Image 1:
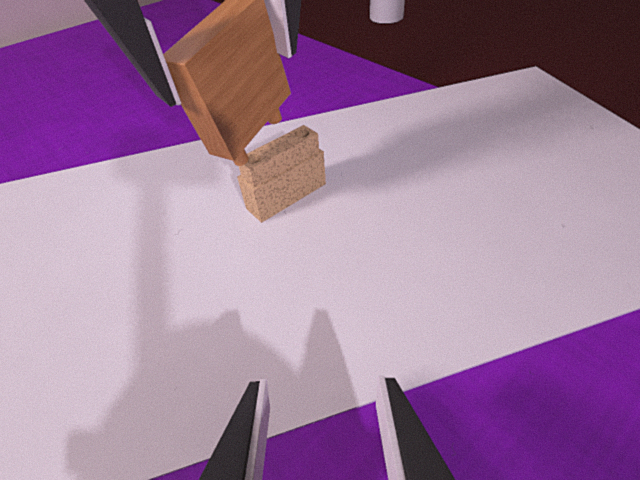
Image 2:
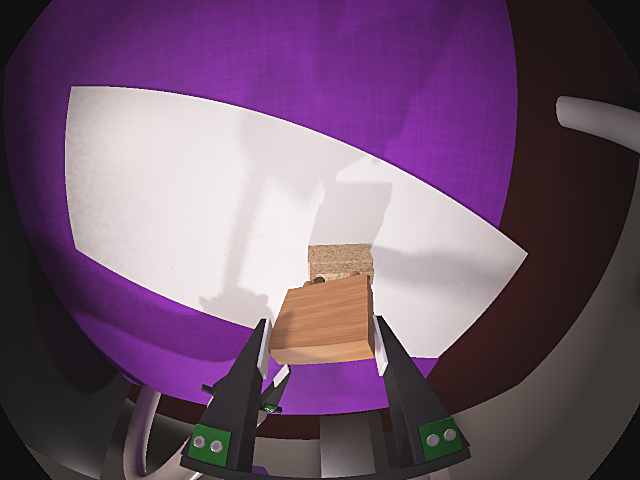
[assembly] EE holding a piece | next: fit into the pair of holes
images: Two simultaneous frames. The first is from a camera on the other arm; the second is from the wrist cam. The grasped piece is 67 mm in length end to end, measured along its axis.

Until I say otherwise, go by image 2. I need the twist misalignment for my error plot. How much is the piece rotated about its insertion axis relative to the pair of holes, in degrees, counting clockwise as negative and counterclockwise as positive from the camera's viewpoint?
20.0°

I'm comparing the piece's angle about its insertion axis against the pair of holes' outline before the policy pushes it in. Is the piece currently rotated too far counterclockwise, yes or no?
Yes.

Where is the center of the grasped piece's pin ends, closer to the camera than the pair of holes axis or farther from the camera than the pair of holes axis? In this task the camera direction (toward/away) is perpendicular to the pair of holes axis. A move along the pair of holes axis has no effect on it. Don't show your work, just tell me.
closer

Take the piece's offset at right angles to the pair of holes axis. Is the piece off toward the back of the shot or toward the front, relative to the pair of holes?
Toward the front

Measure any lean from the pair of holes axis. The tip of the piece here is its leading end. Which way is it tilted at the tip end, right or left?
right

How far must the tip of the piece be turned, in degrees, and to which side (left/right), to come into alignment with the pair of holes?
10.0 degrees, left

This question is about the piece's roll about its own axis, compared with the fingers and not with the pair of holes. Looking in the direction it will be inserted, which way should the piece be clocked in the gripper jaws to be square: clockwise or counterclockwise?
Clockwise

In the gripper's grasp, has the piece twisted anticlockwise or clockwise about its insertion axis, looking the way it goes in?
Anticlockwise

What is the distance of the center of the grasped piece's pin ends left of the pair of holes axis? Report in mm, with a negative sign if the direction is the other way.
8

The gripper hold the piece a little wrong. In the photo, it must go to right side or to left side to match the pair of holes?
Right side
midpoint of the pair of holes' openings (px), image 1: [278, 145]
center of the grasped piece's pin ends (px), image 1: [259, 140]
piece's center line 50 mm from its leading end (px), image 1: [226, 60]
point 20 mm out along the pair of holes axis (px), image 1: [273, 115]
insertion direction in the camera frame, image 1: [0.06, 0.66, 0.74]
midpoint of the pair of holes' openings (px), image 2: [342, 280]
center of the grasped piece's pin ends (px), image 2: [331, 280]
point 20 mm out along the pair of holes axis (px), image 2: [345, 297]
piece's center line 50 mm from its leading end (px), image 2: [322, 332]
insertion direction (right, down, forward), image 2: [-0.03, -0.48, 0.87]
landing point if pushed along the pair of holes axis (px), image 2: [330, 275]
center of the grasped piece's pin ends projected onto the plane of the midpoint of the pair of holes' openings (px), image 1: [260, 148]

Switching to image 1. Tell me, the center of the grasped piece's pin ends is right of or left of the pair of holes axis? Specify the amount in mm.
left, 11 mm
